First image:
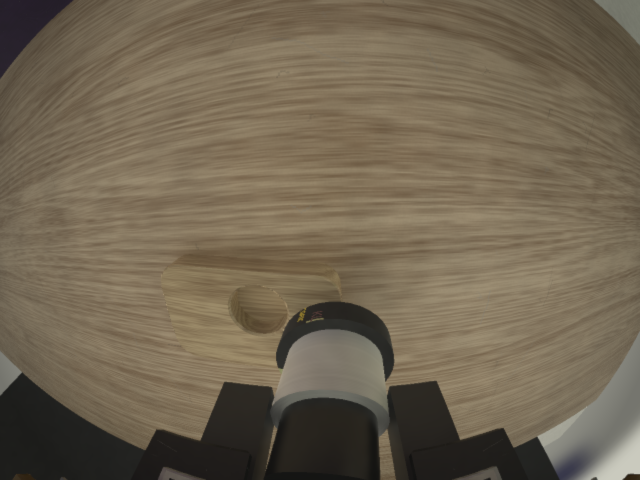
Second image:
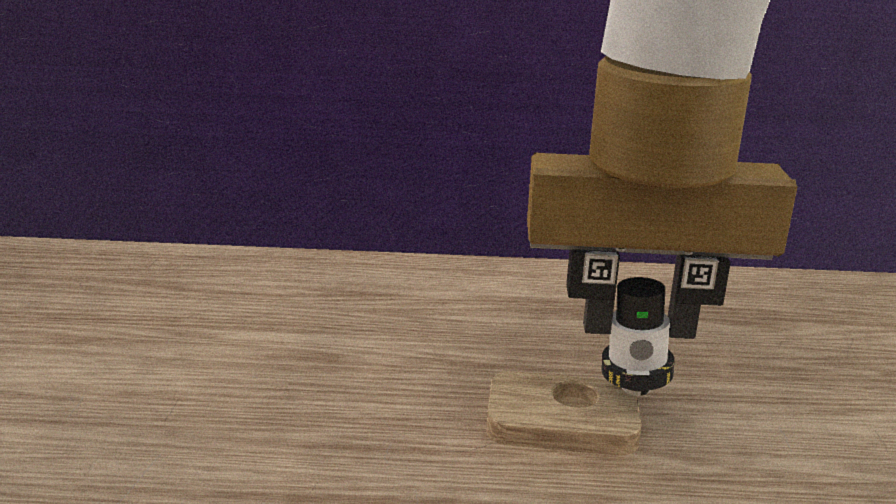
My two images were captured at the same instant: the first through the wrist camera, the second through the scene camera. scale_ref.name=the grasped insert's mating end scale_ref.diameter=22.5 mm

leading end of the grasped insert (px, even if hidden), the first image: [337, 329]
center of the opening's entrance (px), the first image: [257, 312]
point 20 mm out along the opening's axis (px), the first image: [245, 343]
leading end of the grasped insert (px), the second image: [636, 388]
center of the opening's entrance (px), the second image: [575, 393]
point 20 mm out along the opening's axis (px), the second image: [578, 363]
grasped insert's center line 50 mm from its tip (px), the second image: [640, 308]
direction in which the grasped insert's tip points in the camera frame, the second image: [0.04, 0.92, 0.39]
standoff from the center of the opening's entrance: 7.5 mm
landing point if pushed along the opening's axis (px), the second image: [634, 399]
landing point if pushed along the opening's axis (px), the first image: [336, 318]
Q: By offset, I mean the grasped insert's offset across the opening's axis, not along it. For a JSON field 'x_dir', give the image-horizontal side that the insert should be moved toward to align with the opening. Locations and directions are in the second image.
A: left
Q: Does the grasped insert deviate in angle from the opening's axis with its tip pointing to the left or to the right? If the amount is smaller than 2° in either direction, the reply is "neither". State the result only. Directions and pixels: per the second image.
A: right
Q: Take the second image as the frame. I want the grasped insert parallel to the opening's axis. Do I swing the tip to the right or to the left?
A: left
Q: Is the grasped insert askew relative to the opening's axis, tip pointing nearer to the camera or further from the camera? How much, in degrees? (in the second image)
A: nearer, 1°
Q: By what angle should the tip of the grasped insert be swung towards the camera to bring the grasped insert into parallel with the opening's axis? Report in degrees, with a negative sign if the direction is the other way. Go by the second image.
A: -1
